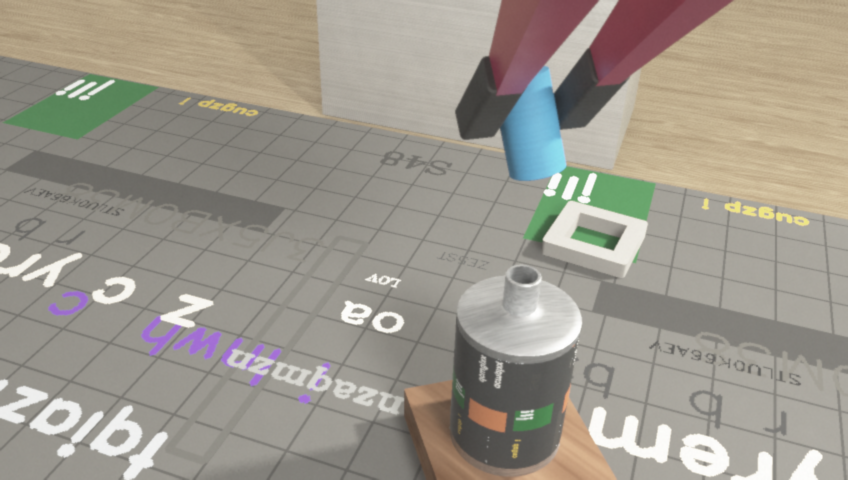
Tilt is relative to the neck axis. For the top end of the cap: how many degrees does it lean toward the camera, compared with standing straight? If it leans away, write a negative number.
-11.2°
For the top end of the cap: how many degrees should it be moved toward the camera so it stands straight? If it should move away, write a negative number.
+11.2°
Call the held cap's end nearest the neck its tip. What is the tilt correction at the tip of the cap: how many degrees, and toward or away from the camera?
11.2° away from the camera
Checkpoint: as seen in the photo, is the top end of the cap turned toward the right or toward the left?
left
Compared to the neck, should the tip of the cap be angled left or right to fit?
Left.
